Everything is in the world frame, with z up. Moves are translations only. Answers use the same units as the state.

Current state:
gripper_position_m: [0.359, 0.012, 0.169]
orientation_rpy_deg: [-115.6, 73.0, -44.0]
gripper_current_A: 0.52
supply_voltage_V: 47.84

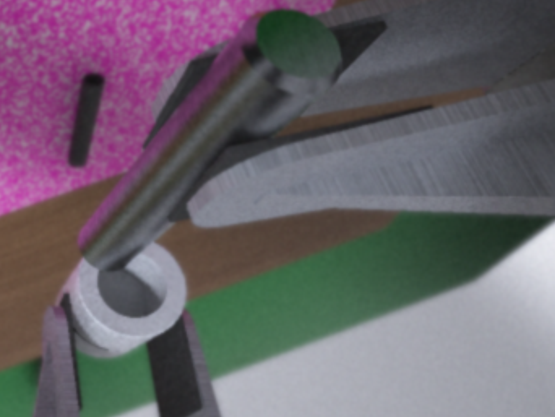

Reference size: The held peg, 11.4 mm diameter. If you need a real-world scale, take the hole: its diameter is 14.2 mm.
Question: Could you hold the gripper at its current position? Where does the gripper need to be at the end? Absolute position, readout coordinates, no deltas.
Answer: [0.359, 0.012, 0.169]
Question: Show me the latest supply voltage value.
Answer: 47.84 V
